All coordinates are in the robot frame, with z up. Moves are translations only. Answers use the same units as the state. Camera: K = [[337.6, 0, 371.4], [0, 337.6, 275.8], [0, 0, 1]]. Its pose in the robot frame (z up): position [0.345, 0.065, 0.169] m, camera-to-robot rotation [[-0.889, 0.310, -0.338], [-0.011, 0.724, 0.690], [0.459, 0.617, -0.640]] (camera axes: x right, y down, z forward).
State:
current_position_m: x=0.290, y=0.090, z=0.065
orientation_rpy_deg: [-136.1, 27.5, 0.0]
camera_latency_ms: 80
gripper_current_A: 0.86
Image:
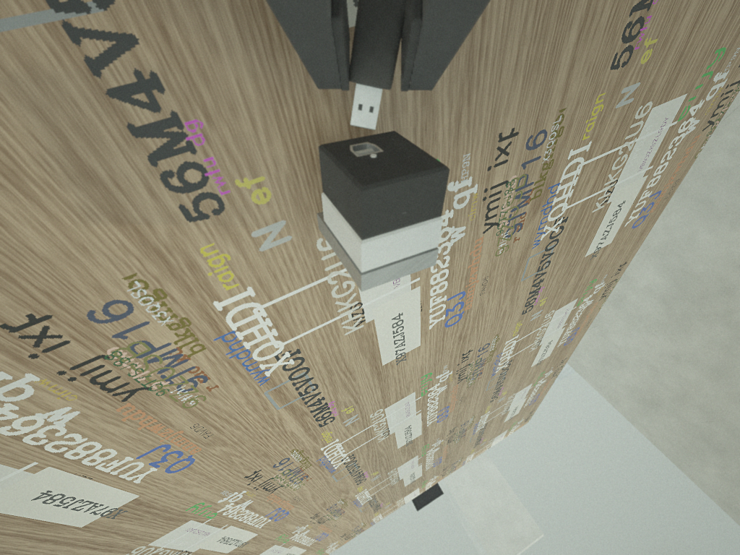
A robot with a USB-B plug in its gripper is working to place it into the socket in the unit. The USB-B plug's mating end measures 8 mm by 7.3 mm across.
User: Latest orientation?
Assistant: [-136.1, 27.5, 0.0]

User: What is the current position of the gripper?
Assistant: x=0.290, y=0.090, z=0.065

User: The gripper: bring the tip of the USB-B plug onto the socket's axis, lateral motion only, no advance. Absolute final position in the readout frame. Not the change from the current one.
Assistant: x=0.290, y=0.090, z=0.066
